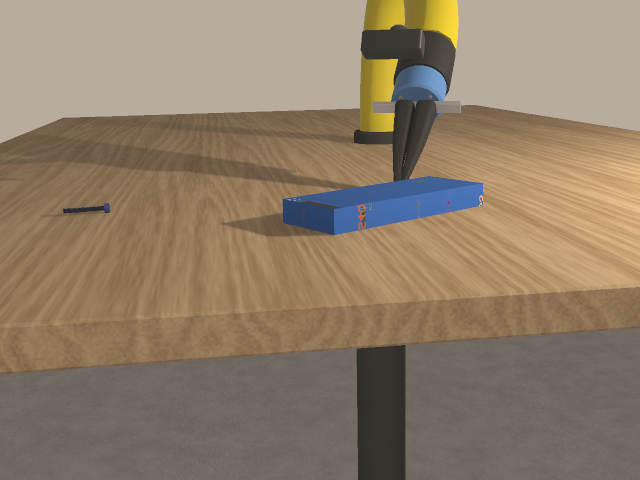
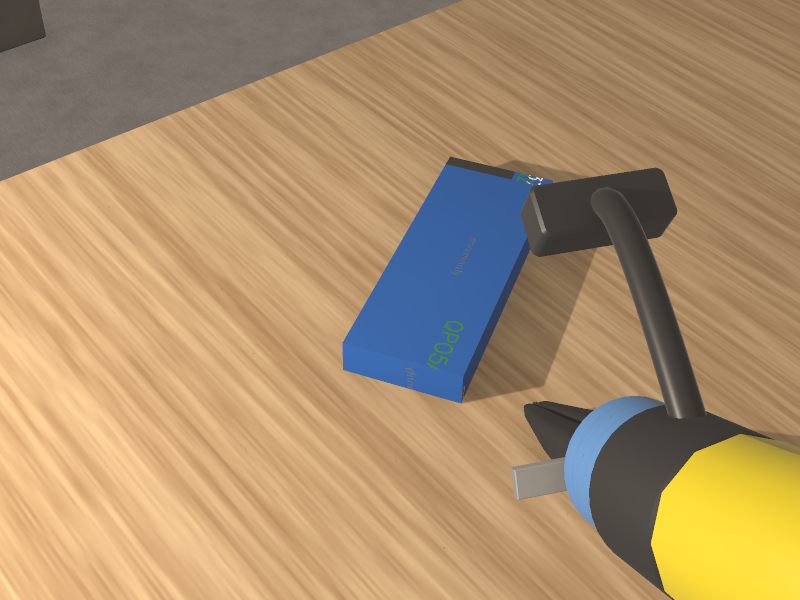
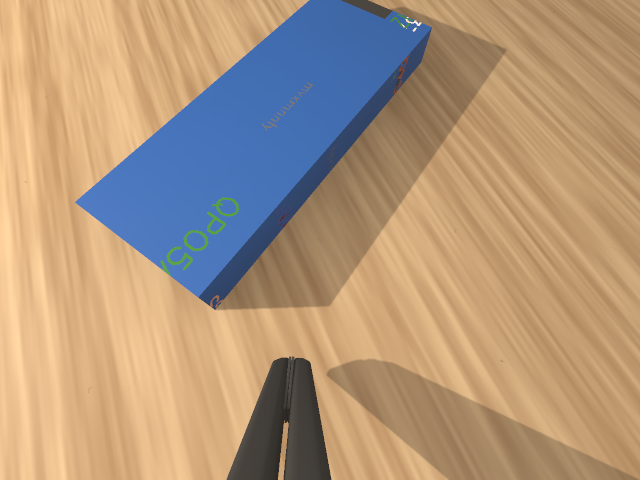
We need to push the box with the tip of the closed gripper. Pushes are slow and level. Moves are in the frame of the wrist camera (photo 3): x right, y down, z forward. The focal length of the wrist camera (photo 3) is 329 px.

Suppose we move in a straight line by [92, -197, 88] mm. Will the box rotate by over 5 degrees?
No.

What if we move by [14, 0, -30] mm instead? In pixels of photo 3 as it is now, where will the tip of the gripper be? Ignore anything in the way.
[333, 403]

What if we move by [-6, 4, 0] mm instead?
[274, 374]
